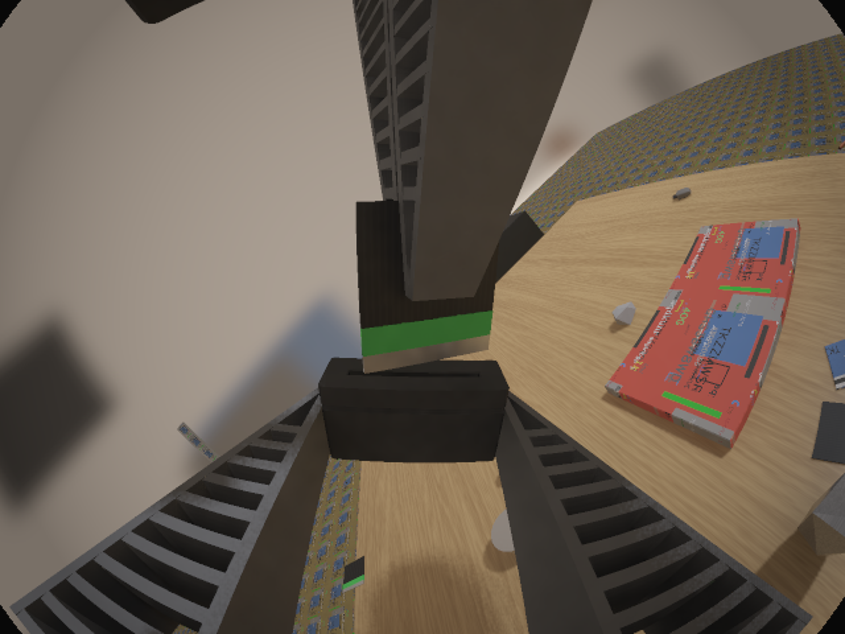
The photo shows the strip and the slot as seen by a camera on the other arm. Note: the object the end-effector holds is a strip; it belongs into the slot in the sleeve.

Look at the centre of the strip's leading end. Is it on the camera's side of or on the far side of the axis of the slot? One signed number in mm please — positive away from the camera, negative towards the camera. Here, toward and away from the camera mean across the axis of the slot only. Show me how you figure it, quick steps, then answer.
Leading end at (430, 360), slot at (413, 373)
Gap along the axis ≈ 4.7 mm
Pushed straight in, it lands at (429, 378)
Its miss has a component of 4.2 px towards the camera
Scale that way ≈ 2.25 px/mm
Offset = 4.2 / 2.25 = 1.9 mm
Answer: -1.9
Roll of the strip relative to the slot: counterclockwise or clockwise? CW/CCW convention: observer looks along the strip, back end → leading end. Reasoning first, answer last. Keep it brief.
Across its leading end, its midline runs from (364, 372) to (486, 348)
Matched to the slot, that would run from (363, 358) to (495, 360)
So it's rolled about 21° counterclockwise
Answer: counterclockwise
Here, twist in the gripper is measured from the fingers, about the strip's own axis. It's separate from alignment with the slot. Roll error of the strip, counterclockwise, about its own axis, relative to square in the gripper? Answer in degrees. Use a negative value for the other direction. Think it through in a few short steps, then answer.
Across its leading end, its midline runs from (364, 372) to (486, 348)
Square in the fingers, that would run from (364, 372) to (486, 348)
So it's rolled about 0°
Answer: 0
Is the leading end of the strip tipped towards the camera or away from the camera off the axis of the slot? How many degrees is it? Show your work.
If it were straight, the strip would be seen about 62° from end-on
It's seen about 59° from end-on
Its back end leans 62 - 59 = 3° towards the camera, so its leading end points away from the camera
Answer: away, 3 deg
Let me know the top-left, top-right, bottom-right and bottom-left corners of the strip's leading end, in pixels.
(364, 370), (485, 347), (487, 349), (365, 373)
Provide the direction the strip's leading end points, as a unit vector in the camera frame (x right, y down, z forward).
[-0.02, 0.92, 0.39]
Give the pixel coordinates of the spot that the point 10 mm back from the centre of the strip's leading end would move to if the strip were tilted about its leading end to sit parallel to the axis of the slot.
(431, 317)
